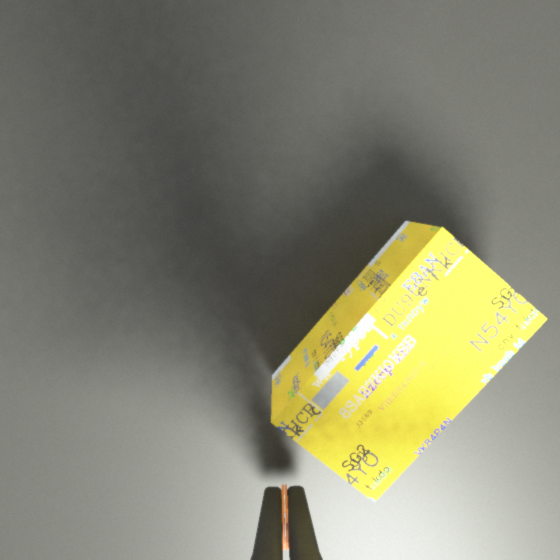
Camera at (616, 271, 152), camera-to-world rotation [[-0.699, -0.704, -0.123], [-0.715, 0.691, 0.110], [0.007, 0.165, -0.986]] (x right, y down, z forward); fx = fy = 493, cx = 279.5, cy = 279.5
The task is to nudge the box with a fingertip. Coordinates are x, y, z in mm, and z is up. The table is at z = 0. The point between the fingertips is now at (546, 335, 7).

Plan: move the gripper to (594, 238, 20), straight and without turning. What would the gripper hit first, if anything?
The box
